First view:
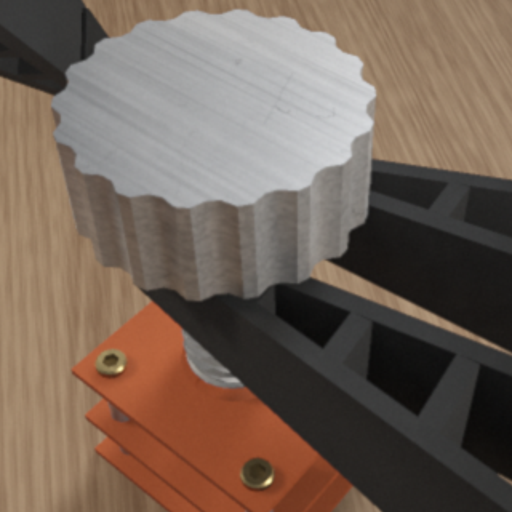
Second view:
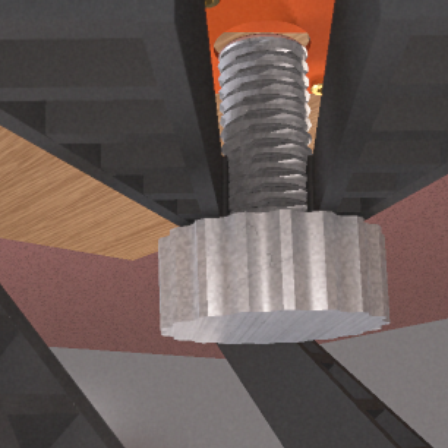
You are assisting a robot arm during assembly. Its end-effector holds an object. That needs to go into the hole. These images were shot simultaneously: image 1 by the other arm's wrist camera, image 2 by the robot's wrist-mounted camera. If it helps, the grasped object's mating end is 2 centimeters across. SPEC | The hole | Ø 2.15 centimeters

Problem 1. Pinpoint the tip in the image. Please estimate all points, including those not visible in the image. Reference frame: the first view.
[235, 349]
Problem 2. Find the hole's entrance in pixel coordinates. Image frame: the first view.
[236, 354]
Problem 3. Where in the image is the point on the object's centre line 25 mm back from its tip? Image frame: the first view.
[228, 261]
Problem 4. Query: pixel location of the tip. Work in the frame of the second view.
[262, 53]
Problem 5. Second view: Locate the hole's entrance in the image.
[262, 47]
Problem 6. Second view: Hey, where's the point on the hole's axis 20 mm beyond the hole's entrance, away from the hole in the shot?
[268, 133]
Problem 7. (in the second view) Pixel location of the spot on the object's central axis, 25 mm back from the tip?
[267, 163]
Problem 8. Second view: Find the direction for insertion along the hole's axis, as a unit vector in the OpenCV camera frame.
[-0.07, -0.99, 0.15]
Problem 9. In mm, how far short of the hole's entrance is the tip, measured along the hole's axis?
2 mm
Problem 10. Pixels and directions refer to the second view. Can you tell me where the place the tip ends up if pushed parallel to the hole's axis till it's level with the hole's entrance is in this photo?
[261, 47]
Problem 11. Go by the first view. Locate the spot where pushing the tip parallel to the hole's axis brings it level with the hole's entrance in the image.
[236, 354]
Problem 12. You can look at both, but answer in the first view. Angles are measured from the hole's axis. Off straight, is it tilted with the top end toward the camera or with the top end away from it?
Top away
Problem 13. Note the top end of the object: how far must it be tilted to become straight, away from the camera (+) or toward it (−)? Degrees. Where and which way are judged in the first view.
-2°
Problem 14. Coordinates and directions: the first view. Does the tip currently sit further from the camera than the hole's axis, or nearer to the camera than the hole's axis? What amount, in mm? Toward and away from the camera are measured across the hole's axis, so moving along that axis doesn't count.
0 mm
